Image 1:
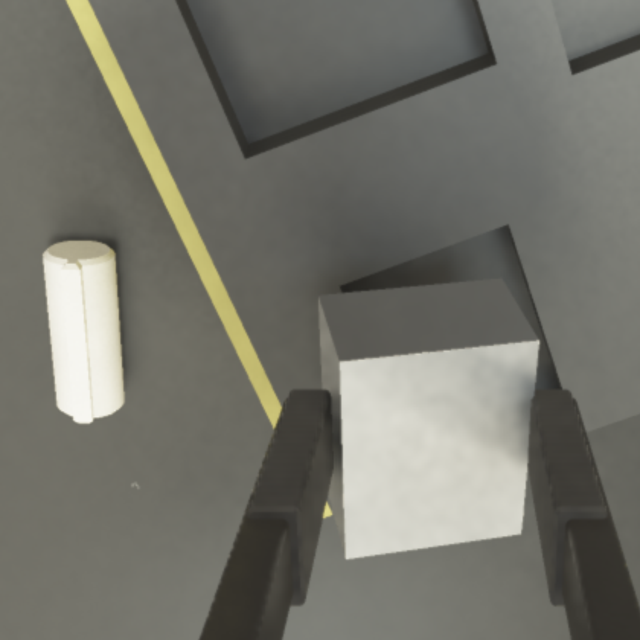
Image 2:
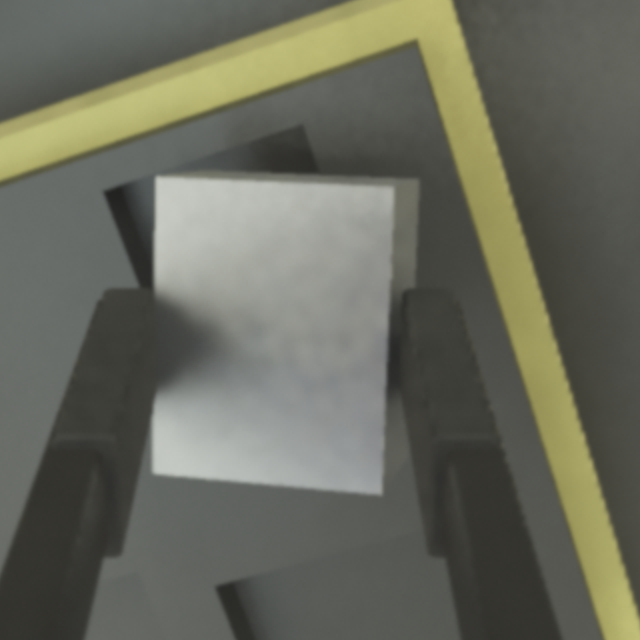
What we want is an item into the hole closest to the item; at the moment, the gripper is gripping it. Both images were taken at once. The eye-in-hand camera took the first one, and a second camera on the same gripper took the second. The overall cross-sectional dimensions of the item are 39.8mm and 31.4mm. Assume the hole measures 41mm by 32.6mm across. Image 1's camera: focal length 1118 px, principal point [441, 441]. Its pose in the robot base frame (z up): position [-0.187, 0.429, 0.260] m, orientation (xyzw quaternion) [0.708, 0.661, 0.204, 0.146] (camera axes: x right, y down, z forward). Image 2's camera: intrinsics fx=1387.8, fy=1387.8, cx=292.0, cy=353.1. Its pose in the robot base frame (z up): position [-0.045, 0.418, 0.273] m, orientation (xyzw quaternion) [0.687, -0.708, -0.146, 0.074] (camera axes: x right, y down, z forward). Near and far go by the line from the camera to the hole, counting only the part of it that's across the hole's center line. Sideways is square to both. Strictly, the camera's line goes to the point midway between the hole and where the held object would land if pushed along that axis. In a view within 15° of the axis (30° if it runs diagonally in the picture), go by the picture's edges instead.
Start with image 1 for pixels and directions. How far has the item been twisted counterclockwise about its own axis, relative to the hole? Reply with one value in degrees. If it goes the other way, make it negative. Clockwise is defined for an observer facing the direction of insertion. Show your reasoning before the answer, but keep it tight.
Across its leading end, its midline runs from [322, 395] to [495, 376]
Matched to the hole, that would run from [328, 419] to [492, 352]
So it's rolled about 19° clockwise
Answer: -19
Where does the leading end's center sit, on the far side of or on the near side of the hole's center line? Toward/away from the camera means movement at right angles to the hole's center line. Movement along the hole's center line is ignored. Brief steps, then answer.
Image 1: leading end at [410, 385], hole at [459, 352]
Image 2: leading end at [305, 314], hole at [246, 283]
Let g be the gap along the axis, d the offset away from image 1's camera, and s the offset to the right in image 1
s ≈ -10.1 mm
In image 1 it looks 3.5 mm out along the axis: 0.42 g + 0.91 d + 0.05 s = 3.5
In image 2 it looks 0.3 mm out along the axis: 0.29 g - 0.77 d + 0.57 s = 0.3
Solving: g = 14.6 mm, d = -2.4 mm
Answer: near side
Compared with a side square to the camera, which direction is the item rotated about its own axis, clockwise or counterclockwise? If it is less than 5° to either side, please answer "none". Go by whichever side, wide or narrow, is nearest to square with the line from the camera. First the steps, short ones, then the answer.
Across its leading end, its midline runs from [322, 395] to [495, 376]
Square to the camera, that would run from [328, 418] to [492, 353]
So it's rolled about 19° clockwise
Answer: clockwise
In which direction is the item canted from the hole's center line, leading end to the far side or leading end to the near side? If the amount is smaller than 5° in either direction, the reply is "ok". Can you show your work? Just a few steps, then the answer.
If it were straight, the item would be seen about 26° from end-on
It's seen about 36° from end-on
Its back end leans 36 - 26 = 10° to the far side, so its leading end points to the near side
Answer: near side
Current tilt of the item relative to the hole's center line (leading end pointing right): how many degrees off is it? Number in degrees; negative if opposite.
-7
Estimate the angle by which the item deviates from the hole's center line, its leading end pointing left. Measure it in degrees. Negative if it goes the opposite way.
7
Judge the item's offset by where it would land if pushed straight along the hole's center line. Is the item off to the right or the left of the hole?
It's off to the left.
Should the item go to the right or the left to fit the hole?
It should go to the right.
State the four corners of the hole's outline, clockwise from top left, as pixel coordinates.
[339, 286], [508, 224], [570, 412], [415, 467]
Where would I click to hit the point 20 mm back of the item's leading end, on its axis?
[436, 452]
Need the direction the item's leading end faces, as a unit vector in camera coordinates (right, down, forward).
[-0.24, -0.58, 0.78]
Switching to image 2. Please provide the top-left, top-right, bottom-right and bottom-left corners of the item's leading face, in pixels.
[203, 170], [419, 179], [407, 457], [199, 439]
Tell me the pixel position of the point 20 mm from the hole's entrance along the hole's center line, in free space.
[228, 320]
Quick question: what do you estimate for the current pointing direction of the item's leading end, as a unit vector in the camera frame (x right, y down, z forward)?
[0.24, -0.16, 0.96]
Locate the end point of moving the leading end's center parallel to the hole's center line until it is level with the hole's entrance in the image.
[313, 287]
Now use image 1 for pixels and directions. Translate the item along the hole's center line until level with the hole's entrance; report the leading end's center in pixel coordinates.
[404, 352]
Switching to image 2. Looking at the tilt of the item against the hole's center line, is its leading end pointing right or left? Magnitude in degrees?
right, 11°
